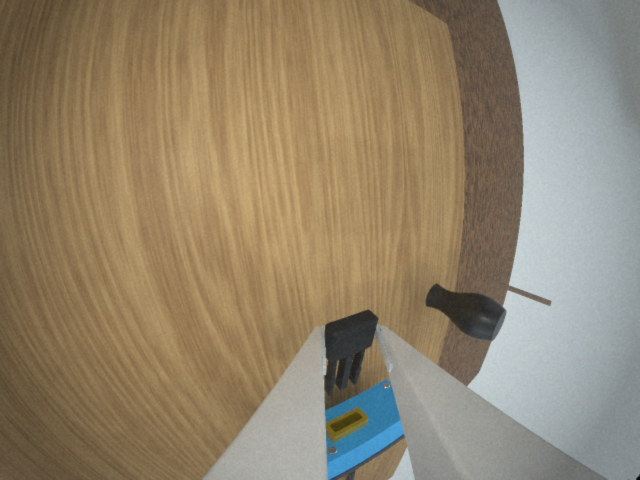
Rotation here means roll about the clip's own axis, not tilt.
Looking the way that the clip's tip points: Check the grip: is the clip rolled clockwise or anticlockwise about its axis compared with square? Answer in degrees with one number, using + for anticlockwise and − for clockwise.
28

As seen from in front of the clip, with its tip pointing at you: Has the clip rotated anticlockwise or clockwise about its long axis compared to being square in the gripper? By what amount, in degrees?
clockwise, 28°

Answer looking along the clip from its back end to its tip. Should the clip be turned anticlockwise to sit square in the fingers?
no
